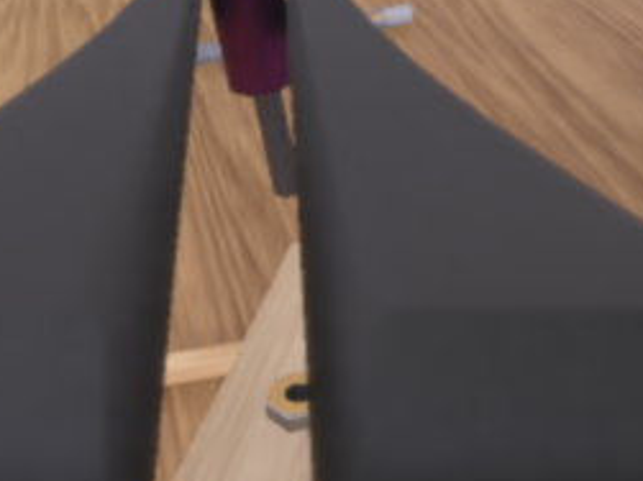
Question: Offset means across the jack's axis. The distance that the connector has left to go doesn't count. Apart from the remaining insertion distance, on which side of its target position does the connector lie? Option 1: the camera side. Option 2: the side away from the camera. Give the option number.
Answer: 1
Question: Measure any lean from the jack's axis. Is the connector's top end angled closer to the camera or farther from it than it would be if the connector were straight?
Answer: It's angled closer to the camera.
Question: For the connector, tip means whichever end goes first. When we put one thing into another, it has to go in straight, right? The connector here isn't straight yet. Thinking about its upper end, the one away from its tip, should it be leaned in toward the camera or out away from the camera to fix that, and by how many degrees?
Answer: Out away from the camera, 2 degrees.
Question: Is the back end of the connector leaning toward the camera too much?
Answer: Yes
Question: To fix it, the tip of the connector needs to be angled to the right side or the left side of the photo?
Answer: It needs to be angled to the left side.
